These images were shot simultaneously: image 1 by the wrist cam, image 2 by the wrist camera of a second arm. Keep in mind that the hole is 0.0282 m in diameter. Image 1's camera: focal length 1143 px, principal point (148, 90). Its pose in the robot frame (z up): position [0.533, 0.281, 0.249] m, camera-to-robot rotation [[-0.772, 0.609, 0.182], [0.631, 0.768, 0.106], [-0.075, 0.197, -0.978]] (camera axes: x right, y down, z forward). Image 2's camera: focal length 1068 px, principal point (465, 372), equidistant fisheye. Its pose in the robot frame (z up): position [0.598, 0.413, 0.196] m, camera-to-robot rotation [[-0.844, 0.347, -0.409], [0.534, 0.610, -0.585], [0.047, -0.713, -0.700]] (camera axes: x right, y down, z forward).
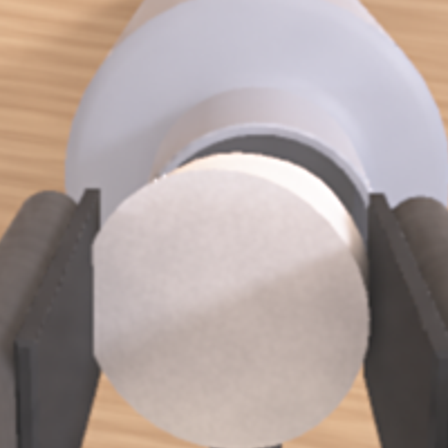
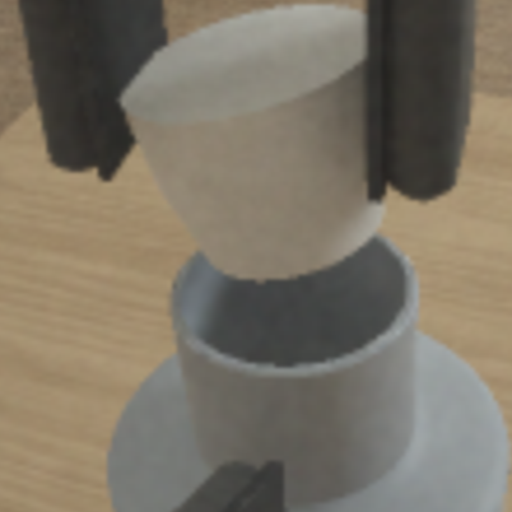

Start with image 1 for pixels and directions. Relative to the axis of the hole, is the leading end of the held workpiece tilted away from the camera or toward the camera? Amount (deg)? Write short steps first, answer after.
Leading end at (260, 248)
20 mm back along its center line: (225, 304)
If it were straight, that would be at (264, 314)
The difference has a component of 10.1 px toward the camera
At about 9.35 px/mm, that's 10.1 / 9.35 = 1.1 mm
Its tail end leans asin(1.1 / 20) = 3° that way, so its leading end points away from the camera
So: away, 3 degrees
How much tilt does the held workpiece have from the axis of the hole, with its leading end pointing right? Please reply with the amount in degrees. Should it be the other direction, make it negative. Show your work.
Leading end at (260, 248)
20 mm back along its center line: (225, 304)
If it were straight, that would be at (264, 314)
The difference has a component of 39.1 px left
At about 9.93 px/mm, that's 39.1 / 9.93 = 3.9 mm
Its tail end leans asin(3.9 / 20) = 11° that way, so its leading end points right
So: 11
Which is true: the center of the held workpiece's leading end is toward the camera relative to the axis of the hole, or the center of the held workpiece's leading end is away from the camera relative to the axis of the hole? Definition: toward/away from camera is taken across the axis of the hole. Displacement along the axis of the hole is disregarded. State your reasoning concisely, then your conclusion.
Image 1: leading end at (260, 248), hole at (258, 243)
Image 2: leading end at (293, 225), hole at (293, 286)
Let g be the gap along the axis, d the offset away from image 1's camera, and s the offset to the right in image 1
s ≈ 0.2 mm
In image 1 it looks 0.6 mm out along the axis: 0.32 g + 0.95 d = 0.6
In image 2 it looks 7.3 mm out along the axis: 0.77 g - 0.62 d - 0.14 s = 7.3
Solving: g = 7.9 mm, d = -2.0 mm
So: toward
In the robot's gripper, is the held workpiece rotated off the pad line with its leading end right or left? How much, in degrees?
right, 12 degrees
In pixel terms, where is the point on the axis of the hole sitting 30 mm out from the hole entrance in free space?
(264, 342)
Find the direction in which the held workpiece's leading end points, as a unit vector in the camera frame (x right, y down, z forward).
[0.27, -0.15, 0.95]
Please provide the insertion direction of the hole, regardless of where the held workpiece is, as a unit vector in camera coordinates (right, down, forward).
[0.07, -0.20, 0.98]
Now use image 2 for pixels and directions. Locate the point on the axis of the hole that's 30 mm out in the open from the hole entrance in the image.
(278, 69)
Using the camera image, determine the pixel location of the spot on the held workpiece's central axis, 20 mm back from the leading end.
(251, 75)
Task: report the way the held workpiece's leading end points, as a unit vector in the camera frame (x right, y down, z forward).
[0.15, 0.75, 0.65]
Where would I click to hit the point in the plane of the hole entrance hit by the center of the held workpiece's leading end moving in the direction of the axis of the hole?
(297, 276)
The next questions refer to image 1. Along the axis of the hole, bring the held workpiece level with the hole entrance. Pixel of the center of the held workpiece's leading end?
(259, 227)
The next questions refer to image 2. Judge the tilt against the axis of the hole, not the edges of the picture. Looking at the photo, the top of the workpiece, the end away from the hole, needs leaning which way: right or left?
right
